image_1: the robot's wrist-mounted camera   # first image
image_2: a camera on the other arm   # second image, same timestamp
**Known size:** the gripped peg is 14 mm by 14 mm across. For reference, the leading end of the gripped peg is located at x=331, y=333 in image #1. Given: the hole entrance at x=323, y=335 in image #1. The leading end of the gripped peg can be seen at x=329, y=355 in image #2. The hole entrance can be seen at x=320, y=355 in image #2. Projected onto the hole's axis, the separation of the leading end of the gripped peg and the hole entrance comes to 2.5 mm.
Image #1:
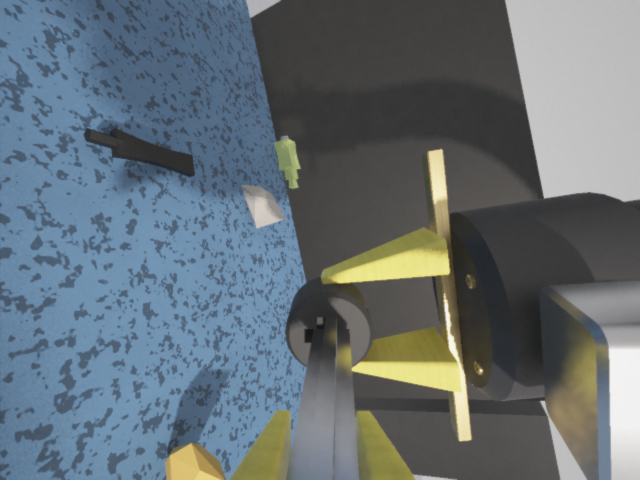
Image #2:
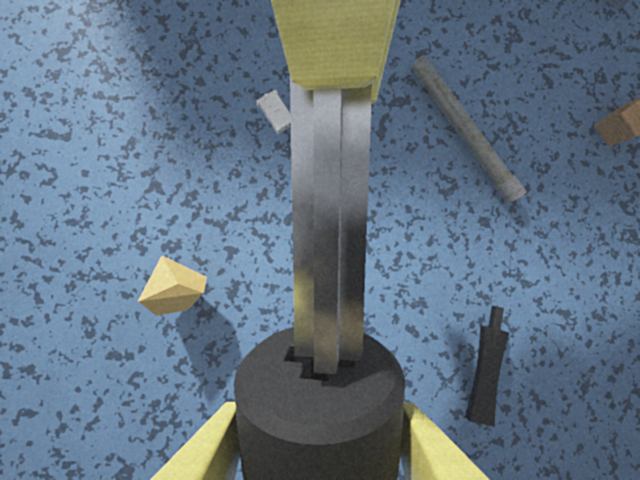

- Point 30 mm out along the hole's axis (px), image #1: x=323, y=383
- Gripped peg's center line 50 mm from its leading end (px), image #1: x=325, y=435
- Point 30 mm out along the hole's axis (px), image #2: x=319, y=225
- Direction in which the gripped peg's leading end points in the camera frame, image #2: [0.00, 0.98, 0.20]
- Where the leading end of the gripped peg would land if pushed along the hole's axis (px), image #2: x=329, y=365
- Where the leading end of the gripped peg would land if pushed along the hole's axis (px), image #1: x=331, y=330

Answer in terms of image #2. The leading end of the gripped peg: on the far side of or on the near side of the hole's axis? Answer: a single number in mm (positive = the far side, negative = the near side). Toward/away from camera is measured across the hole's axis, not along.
-3.5

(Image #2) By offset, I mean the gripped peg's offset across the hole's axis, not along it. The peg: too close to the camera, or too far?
Too close

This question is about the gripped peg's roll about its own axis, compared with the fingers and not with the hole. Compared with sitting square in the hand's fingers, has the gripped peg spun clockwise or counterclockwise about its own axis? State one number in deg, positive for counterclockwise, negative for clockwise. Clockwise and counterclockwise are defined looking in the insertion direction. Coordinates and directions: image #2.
2

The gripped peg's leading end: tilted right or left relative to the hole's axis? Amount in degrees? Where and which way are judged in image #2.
Left, 1°

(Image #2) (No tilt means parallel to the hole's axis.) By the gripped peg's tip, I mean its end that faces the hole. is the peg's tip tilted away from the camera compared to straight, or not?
no

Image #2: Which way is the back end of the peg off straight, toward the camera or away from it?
Away from the camera, by 3°.

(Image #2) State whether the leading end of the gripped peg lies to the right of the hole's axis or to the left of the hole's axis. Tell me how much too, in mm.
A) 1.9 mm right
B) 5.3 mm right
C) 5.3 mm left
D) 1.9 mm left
A

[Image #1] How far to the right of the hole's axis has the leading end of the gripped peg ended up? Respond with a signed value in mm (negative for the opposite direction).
3.2
